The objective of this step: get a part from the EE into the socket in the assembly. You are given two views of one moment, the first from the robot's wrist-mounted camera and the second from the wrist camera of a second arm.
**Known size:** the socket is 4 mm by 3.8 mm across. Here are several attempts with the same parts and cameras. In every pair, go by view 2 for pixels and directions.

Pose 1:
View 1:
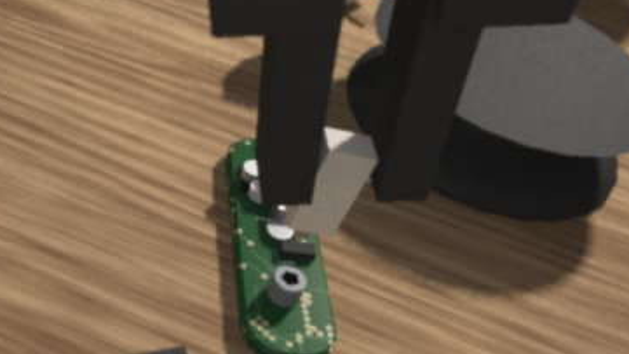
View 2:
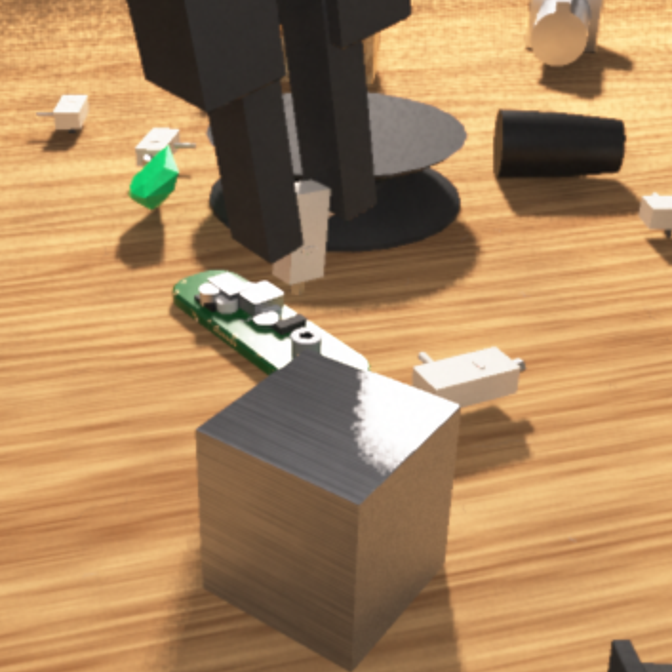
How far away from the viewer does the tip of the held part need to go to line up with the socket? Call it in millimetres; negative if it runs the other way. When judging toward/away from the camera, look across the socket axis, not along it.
-2.6
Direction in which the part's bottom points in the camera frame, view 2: [-0.05, 0.90, 0.44]

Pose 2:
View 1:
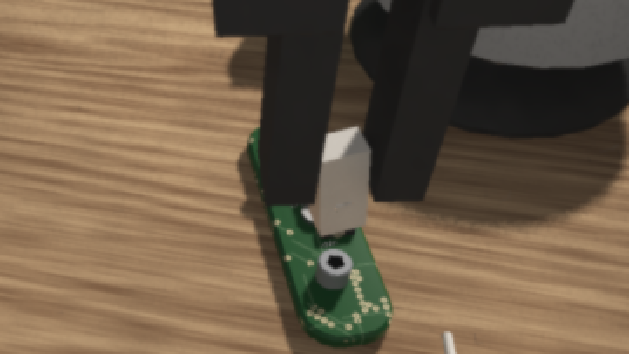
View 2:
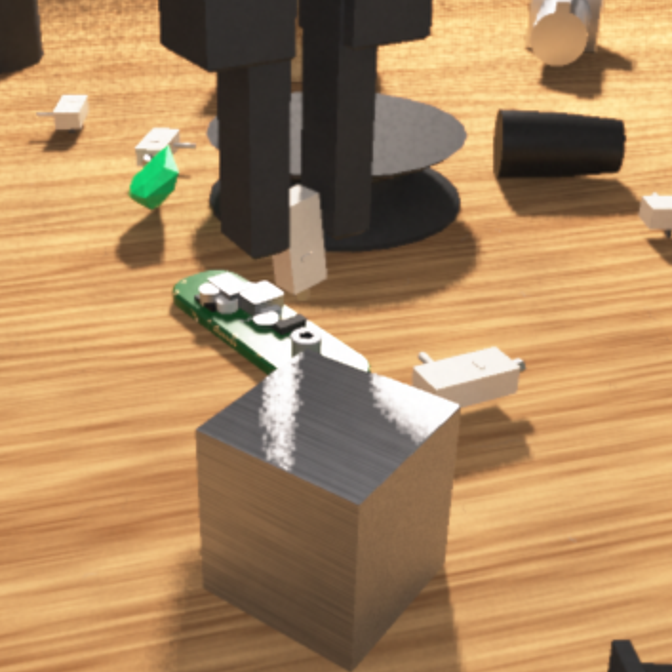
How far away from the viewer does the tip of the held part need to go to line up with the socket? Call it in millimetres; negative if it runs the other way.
0.7
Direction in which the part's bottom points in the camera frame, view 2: [0.12, 0.85, 0.52]

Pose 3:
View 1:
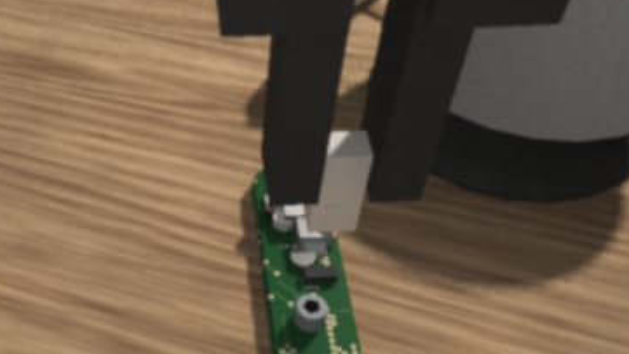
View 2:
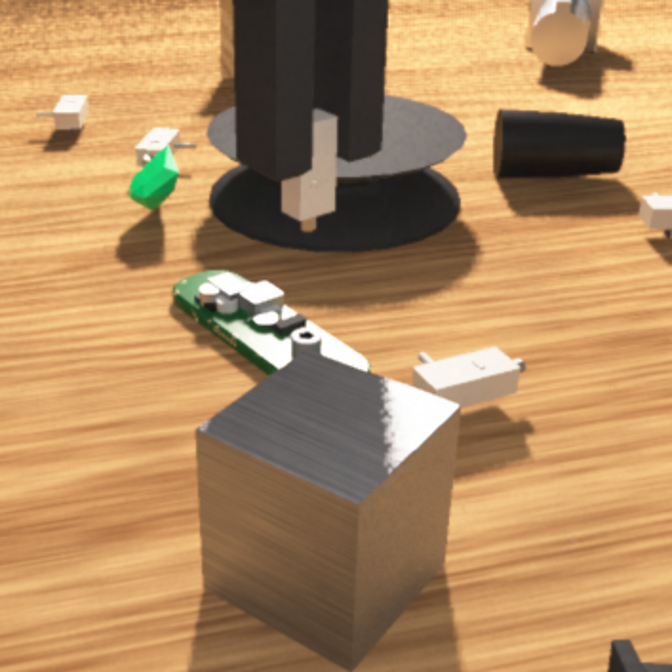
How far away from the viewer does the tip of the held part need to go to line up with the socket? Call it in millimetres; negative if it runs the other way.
0.0
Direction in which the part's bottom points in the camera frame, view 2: [0.01, 0.88, 0.48]

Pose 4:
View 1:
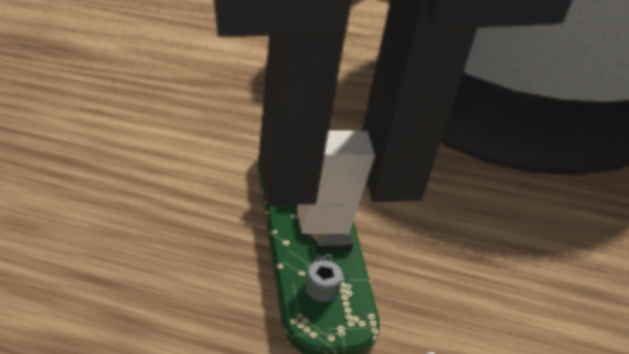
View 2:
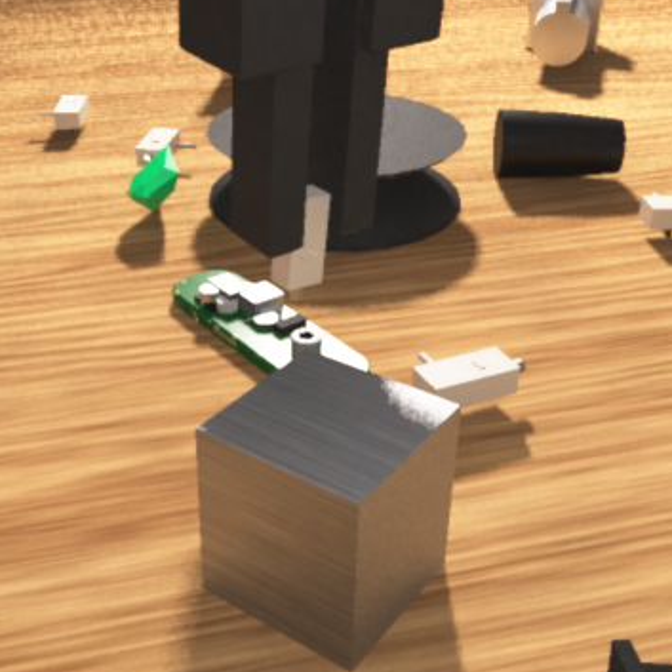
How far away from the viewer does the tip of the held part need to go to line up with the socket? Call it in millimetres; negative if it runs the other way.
-0.1
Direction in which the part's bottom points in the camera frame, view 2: [-0.06, 0.89, 0.44]
